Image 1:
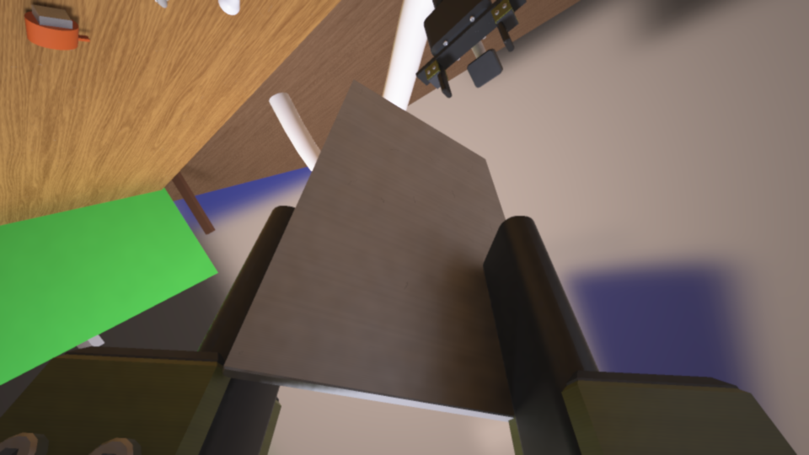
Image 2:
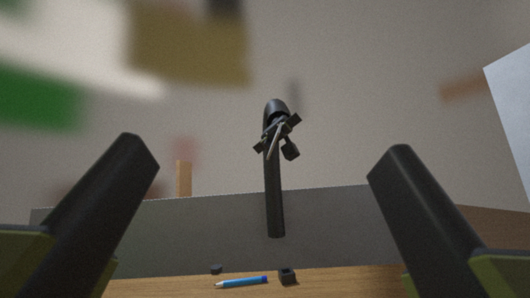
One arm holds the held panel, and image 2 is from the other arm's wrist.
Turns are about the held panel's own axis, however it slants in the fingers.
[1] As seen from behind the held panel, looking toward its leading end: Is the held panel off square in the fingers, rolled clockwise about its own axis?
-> Yes
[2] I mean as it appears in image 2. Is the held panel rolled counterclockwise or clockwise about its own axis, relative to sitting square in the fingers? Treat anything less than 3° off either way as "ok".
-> Counterclockwise
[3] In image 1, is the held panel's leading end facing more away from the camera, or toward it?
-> Away
